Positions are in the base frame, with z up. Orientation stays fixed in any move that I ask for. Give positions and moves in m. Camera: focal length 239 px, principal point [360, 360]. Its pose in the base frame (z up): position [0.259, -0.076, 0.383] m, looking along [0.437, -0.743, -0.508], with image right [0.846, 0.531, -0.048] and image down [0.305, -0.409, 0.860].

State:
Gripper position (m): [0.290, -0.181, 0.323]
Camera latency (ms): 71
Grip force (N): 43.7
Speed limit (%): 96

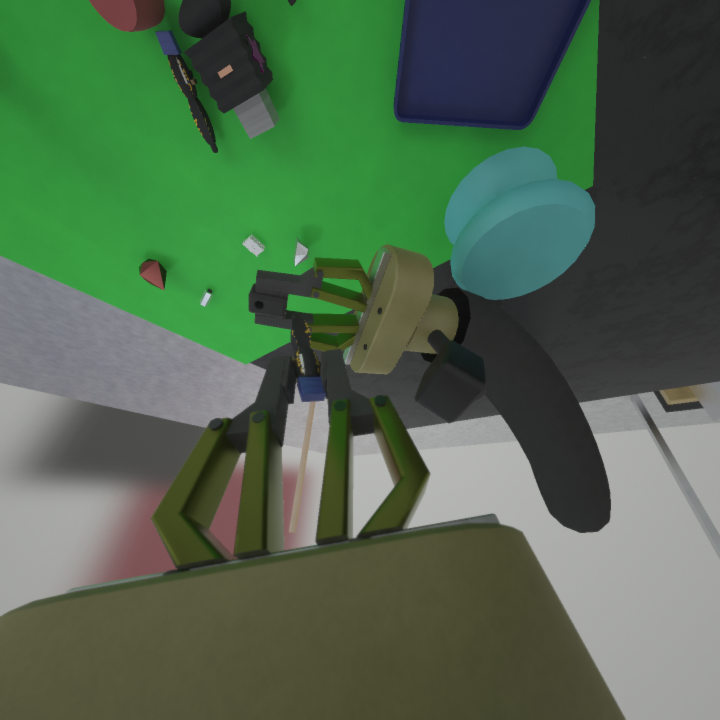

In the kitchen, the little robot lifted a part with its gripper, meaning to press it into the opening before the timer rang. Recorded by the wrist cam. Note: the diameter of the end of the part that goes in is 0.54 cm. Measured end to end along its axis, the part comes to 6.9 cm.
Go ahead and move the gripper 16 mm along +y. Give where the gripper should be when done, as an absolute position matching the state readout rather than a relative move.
[0.290, -0.165, 0.323]
